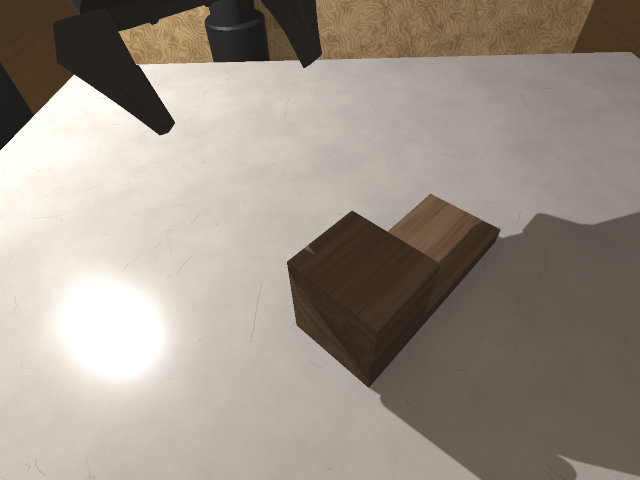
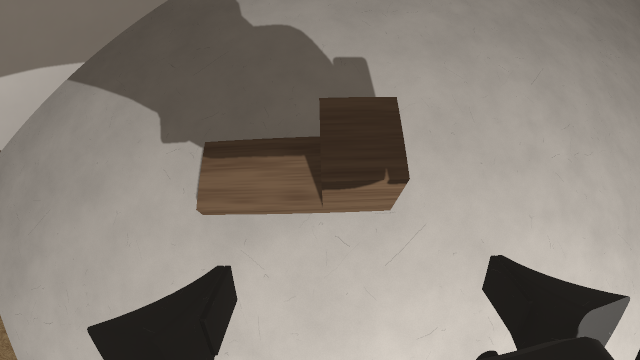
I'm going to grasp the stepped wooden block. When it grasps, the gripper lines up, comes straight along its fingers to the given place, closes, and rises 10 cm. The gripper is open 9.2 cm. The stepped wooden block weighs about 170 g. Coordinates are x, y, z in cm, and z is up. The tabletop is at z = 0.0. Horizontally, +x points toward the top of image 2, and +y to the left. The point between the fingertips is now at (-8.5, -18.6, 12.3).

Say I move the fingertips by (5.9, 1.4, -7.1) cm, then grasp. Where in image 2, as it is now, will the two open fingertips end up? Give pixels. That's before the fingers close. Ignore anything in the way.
(251, 192) and (399, 189)

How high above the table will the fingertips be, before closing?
5.2 cm

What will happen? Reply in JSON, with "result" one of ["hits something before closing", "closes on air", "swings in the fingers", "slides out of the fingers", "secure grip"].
{"result": "hits something before closing"}

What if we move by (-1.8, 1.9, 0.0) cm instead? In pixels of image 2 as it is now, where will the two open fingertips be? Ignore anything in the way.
(183, 326) and (440, 326)

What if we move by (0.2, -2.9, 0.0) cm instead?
(315, 279) and (542, 259)

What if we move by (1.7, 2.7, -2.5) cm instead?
(197, 245) and (401, 244)

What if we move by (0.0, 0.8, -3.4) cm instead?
(239, 286) and (437, 281)
